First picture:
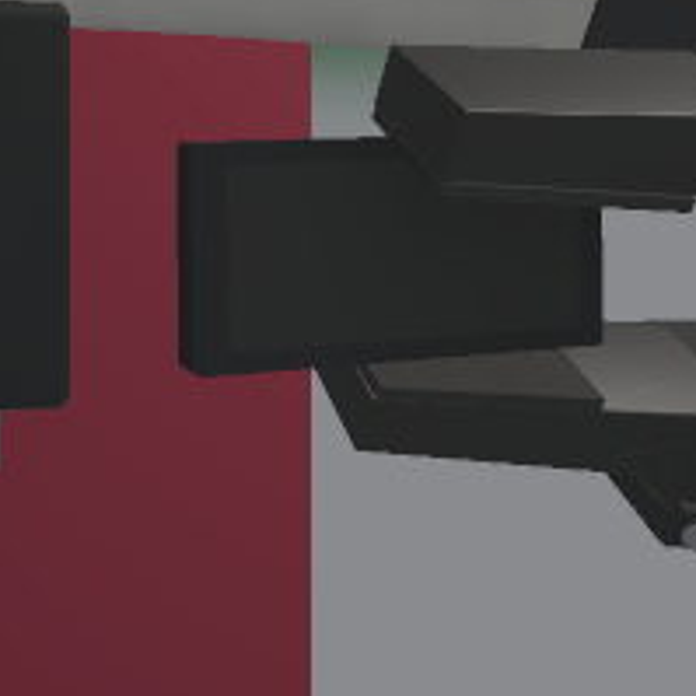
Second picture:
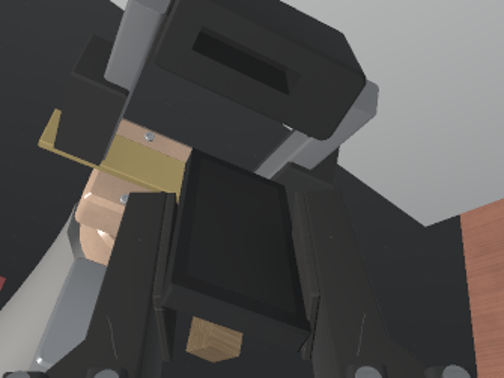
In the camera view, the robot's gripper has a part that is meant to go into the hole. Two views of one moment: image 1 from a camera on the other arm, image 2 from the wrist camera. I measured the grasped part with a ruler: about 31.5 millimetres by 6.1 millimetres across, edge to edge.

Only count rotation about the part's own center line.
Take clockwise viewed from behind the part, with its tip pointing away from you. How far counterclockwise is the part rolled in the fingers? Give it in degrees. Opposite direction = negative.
-25.3
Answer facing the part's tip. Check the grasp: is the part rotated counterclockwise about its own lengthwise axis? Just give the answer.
Yes
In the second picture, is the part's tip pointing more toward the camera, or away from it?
Away
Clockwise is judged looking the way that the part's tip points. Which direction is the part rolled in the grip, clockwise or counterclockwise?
Clockwise
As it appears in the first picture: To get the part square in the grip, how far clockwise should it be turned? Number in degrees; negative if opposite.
25.3
